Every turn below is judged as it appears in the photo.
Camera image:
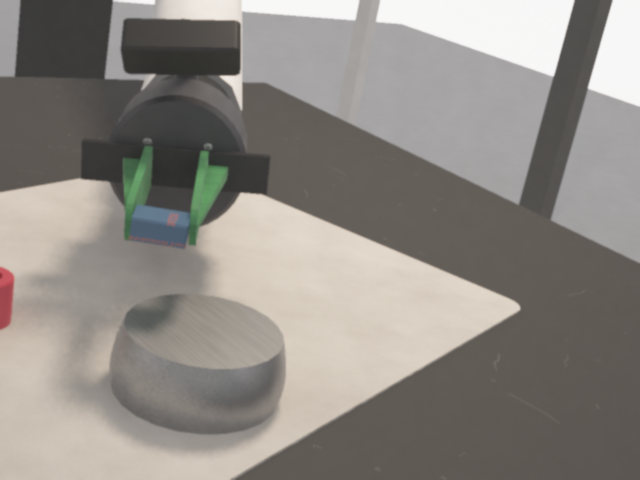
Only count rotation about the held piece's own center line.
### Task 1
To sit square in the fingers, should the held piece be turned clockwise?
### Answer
No

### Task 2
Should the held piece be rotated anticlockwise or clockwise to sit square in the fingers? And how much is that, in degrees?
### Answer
Anticlockwise, 4°
